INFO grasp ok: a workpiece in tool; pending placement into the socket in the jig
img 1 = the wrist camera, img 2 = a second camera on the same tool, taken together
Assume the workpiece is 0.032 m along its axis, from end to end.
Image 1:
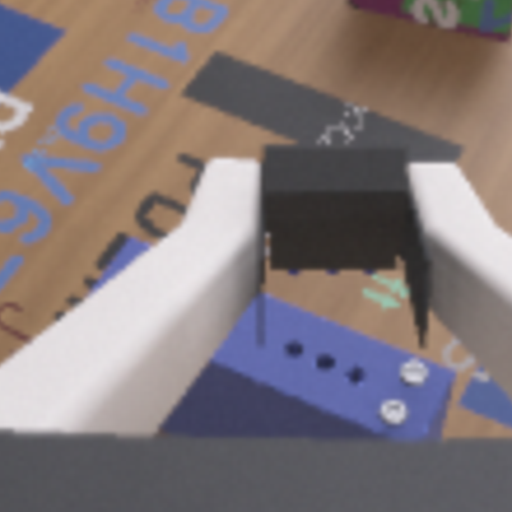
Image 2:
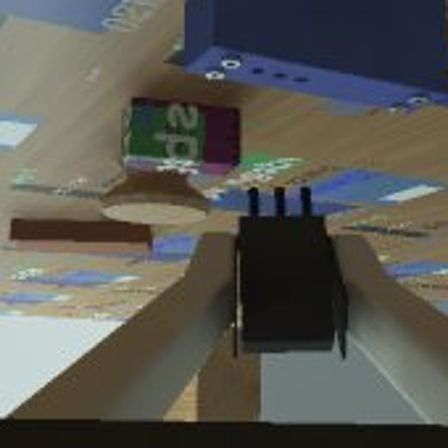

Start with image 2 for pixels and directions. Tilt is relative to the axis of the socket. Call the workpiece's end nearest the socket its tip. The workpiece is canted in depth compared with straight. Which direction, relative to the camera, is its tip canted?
Away from the camera

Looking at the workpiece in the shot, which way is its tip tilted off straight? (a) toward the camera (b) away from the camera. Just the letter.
b

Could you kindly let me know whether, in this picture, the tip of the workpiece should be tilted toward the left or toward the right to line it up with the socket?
The tip should be tilted toward the right.

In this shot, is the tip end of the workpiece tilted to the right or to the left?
It's tilted to the left.

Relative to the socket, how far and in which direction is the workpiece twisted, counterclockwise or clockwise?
It's twisted 26° counterclockwise.

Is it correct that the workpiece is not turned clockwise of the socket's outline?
Yes
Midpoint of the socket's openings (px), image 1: (324, 362)
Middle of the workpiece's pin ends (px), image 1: (332, 268)
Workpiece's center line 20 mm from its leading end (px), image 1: (334, 209)
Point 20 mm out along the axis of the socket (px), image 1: (331, 283)
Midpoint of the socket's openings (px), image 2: (279, 75)
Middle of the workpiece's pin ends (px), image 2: (279, 189)
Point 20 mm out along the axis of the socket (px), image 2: (279, 171)
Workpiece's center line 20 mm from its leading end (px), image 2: (284, 284)
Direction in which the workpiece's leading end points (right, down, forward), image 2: [-0.03, -0.86, 0.51]
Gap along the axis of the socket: 23.6 mm
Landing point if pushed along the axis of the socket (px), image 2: (280, 75)
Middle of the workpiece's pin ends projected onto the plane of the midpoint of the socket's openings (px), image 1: (324, 362)
